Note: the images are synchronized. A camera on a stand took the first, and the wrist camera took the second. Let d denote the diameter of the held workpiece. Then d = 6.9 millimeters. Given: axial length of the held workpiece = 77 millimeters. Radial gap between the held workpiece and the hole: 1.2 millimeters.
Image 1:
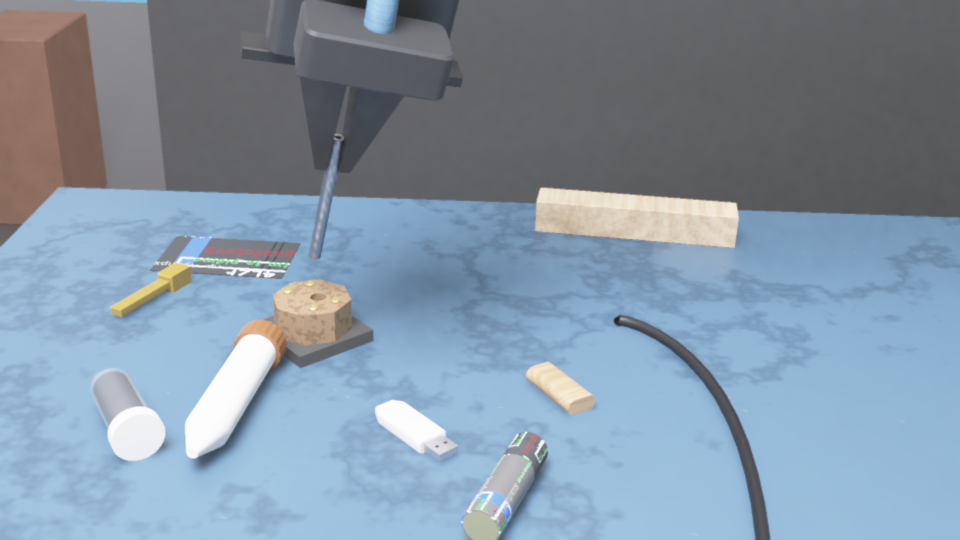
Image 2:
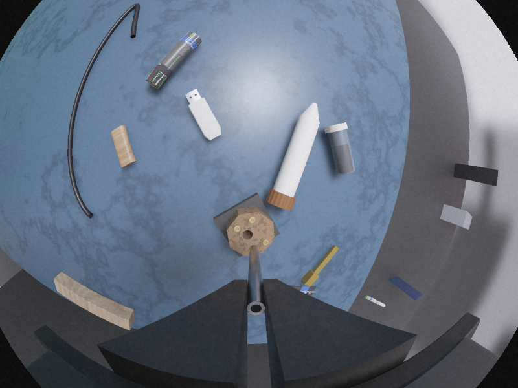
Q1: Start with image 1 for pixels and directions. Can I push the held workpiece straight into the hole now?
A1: Not yet. Tilt the held workpiece's tail end 10.8° to the left and 11.6° away from the viewer, pivoting on its tip. Shift the held workpiece 1.2 mm to the right and 0.9 mm toward the viewer. Then guide it straight in.
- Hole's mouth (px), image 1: (318, 297)
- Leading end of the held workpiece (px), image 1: (314, 255)
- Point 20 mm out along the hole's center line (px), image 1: (317, 265)
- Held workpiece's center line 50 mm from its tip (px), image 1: (329, 181)
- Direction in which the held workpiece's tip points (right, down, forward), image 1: [-0.24, 0.79, 0.57]
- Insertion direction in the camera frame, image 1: [-0.03, 0.90, 0.44]
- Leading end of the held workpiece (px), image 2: (254, 249)
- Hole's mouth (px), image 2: (247, 234)
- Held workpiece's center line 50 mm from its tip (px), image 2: (254, 277)
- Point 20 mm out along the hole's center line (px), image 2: (251, 245)
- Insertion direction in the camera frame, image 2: [-0.21, -0.19, 0.96]
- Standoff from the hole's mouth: 25.3 mm
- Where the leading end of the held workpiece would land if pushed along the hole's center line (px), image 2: (248, 235)
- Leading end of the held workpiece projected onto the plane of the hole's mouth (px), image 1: (316, 296)
